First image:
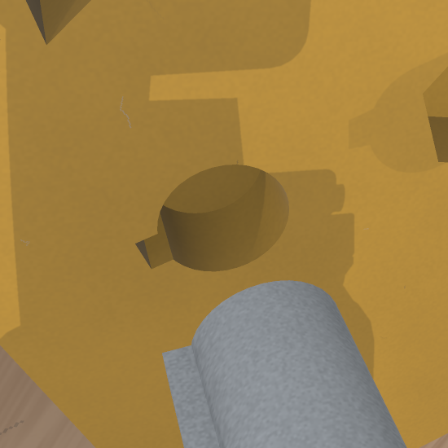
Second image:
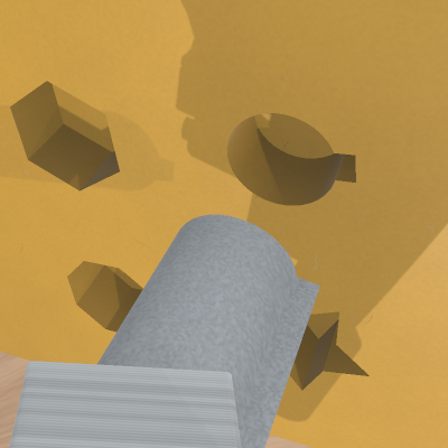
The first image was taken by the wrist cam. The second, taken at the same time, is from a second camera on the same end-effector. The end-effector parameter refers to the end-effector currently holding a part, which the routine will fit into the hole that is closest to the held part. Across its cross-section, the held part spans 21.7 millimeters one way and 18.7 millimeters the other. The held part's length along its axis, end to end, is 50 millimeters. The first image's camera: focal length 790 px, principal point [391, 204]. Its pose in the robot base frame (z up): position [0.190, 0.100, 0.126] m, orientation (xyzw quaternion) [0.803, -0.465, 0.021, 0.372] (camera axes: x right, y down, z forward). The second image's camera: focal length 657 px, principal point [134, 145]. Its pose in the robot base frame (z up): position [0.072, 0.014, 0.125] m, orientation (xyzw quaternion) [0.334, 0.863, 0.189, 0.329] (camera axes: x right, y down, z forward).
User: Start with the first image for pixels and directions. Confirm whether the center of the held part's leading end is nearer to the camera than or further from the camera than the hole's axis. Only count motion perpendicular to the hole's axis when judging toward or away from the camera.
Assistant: Nearer
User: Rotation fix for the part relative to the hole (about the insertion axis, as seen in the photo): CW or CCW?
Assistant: CCW
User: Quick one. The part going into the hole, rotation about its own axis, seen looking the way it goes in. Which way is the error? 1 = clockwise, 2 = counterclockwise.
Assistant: 1
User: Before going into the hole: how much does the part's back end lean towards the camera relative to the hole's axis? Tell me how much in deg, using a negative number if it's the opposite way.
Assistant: 0
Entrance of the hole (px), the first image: [225, 220]
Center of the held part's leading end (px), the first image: [267, 339]
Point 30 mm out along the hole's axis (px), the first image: [282, 369]
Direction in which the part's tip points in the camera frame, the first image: [-0.38, -0.58, 0.72]
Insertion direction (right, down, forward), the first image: [-0.38, -0.58, 0.72]
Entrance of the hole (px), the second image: [280, 161]
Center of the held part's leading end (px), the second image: [233, 264]
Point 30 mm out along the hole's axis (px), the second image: [219, 280]
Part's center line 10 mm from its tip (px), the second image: [208, 314]
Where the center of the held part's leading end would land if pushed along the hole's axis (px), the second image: [282, 166]
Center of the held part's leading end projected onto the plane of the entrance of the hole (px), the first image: [220, 216]
